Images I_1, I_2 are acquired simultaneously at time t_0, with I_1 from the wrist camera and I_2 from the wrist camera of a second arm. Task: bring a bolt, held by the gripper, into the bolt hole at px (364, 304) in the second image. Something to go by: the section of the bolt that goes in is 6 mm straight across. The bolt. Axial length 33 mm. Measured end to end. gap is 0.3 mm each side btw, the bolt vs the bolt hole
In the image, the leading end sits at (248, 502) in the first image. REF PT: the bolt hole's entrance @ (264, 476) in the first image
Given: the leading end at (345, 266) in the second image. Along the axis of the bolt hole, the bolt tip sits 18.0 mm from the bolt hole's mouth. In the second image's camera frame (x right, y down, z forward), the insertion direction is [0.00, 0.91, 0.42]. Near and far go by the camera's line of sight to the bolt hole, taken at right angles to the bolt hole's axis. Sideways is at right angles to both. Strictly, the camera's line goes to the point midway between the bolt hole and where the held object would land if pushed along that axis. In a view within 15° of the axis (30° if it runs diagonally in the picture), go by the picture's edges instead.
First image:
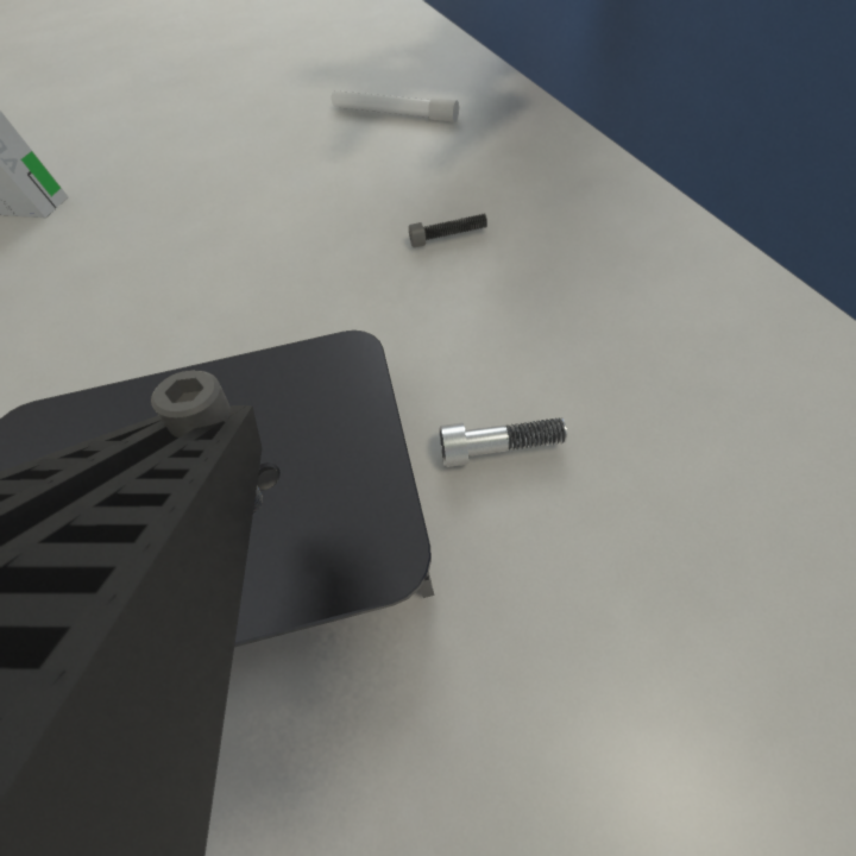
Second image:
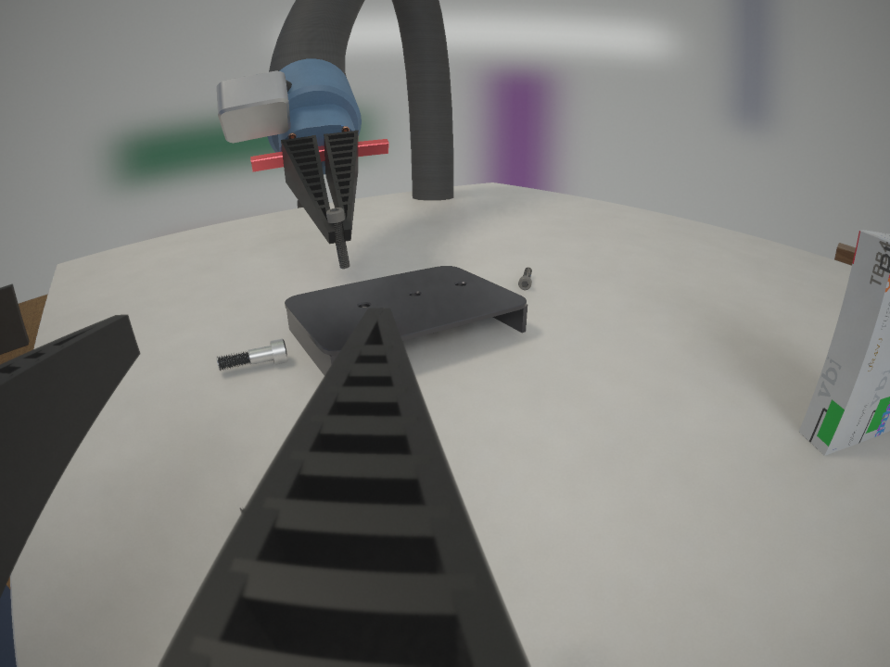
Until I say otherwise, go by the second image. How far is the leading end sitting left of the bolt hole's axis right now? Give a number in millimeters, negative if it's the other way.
8.9
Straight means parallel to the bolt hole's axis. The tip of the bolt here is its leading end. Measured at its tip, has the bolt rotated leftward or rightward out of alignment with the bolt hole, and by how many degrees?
Rightward, 6°
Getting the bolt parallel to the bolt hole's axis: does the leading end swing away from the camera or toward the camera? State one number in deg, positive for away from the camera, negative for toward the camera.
-7
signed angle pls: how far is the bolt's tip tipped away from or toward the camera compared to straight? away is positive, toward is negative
+7°
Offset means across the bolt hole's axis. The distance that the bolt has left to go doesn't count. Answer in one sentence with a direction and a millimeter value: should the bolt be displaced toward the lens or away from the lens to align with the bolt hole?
It should be displaced 13.8 mm toward the lens.
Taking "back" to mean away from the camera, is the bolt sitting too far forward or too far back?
too far back
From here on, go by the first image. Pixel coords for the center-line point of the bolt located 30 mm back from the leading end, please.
(192, 404)
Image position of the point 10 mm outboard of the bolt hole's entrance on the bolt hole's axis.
(248, 458)
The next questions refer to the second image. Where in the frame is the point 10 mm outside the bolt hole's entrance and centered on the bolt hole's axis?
(363, 287)
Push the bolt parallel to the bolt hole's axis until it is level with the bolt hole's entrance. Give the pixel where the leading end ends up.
(347, 297)
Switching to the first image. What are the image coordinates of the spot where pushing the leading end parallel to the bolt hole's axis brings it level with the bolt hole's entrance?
(280, 532)
